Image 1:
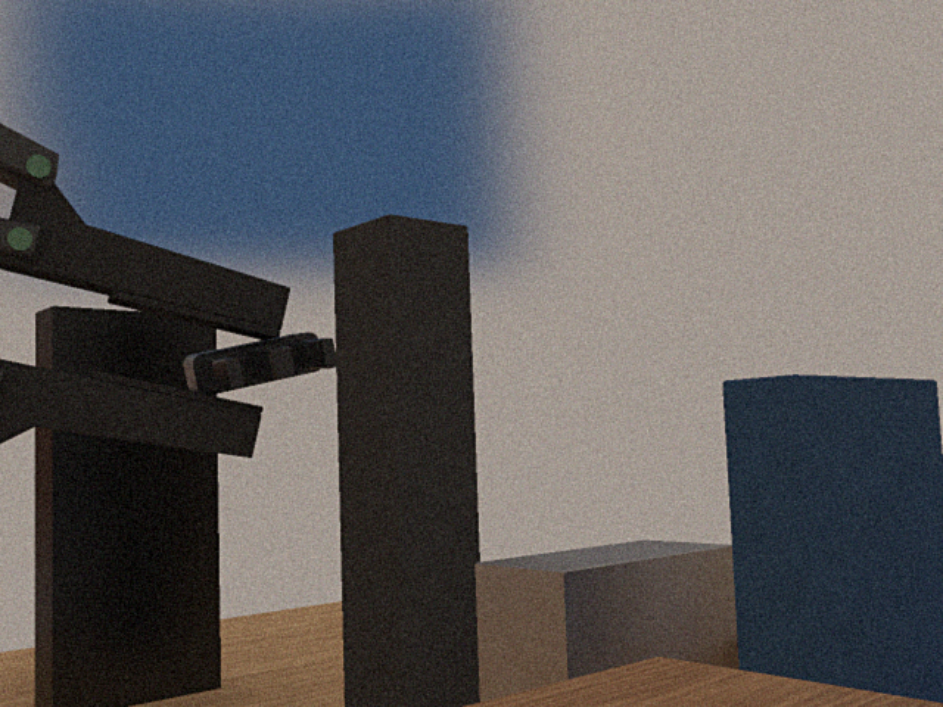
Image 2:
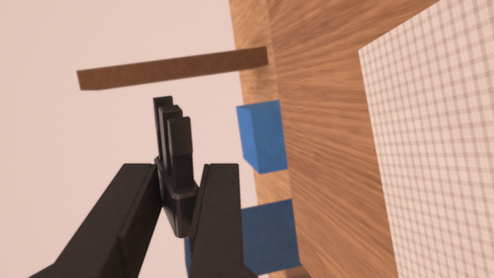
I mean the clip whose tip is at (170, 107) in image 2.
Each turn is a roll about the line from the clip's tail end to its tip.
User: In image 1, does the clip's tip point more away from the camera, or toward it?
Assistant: Toward

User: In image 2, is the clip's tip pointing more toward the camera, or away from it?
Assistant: Toward

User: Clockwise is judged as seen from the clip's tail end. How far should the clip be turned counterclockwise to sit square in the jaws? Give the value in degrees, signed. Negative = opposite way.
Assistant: 25.0
